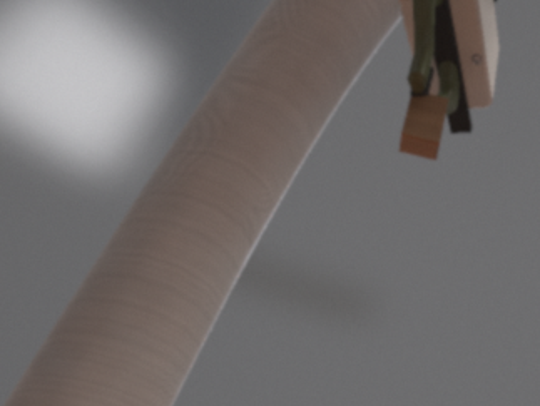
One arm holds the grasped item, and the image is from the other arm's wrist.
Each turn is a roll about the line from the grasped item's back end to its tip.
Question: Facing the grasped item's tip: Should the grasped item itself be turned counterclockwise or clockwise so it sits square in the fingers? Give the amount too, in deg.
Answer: counterclockwise, 21°
